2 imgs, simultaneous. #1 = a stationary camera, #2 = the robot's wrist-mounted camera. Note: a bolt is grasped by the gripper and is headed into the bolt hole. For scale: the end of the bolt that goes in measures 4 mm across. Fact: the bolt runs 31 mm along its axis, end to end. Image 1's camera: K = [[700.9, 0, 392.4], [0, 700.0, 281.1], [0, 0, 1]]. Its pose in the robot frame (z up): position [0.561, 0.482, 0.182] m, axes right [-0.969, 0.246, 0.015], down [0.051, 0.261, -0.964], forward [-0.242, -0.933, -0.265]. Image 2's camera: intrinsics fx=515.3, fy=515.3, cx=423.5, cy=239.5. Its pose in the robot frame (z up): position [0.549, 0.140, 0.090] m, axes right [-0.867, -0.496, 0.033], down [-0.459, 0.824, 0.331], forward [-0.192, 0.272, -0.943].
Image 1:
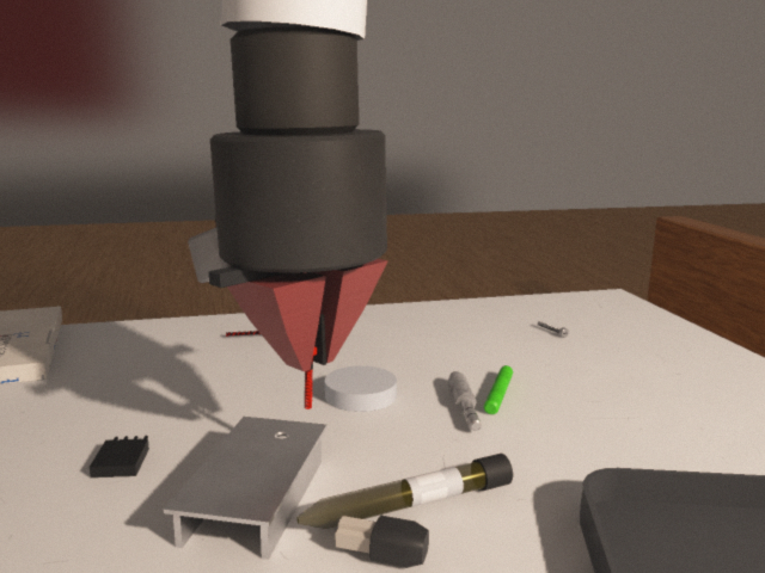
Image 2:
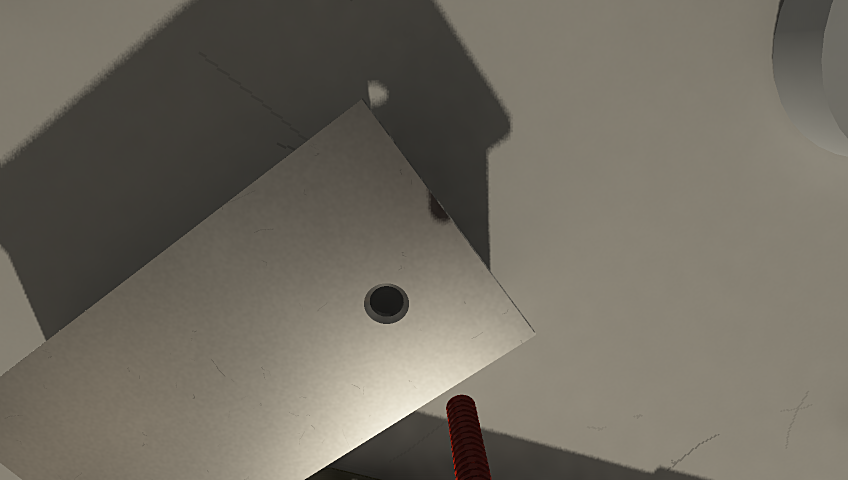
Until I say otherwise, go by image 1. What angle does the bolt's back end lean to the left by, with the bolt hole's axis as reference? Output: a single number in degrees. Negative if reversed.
-2

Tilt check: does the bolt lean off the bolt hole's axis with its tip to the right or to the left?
left
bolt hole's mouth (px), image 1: (281, 435)
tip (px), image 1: (308, 407)
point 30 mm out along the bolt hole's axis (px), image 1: (280, 377)
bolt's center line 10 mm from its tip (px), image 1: (308, 388)
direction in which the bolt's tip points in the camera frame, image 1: [-0.05, 0.96, 0.28]
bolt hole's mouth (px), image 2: (386, 303)
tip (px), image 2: (460, 405)
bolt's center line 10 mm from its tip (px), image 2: (470, 464)
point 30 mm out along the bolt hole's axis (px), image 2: (375, 444)
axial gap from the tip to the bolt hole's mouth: 14.1 mm
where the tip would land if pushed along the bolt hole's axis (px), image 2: (451, 348)
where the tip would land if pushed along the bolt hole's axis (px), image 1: (308, 434)

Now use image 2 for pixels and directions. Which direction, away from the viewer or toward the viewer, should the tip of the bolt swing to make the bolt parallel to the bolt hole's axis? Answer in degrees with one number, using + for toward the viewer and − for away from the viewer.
-2

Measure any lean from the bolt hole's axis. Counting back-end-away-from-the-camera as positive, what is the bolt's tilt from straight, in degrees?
2 degrees
